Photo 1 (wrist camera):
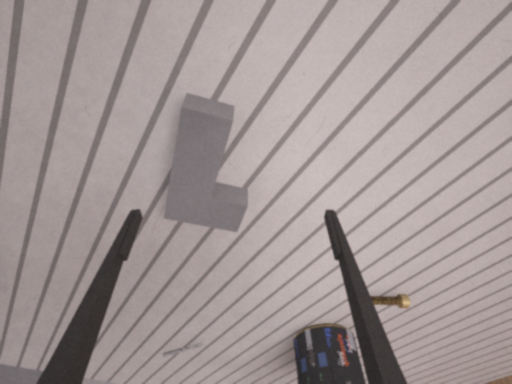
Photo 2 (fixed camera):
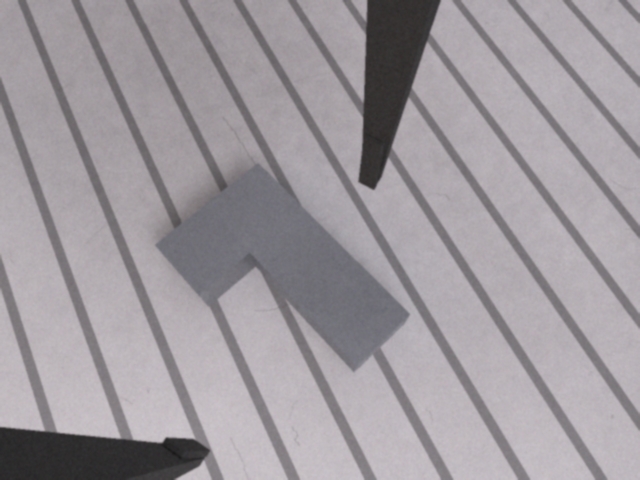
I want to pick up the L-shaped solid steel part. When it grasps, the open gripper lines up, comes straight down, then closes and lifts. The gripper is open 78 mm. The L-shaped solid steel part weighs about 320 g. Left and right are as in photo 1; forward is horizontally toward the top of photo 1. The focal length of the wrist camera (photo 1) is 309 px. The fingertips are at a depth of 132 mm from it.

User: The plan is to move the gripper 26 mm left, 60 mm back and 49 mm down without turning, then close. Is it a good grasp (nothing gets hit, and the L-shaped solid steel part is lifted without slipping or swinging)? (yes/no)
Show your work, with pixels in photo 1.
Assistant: Open fingertips: [144, 224] and [260, 224]
Their height above the table: 9 mm
Way in: clear.
The fingers overlap it by 7 mm from their tips.
They only catch its edge, so the first finger pushes it aside.
Answer: no
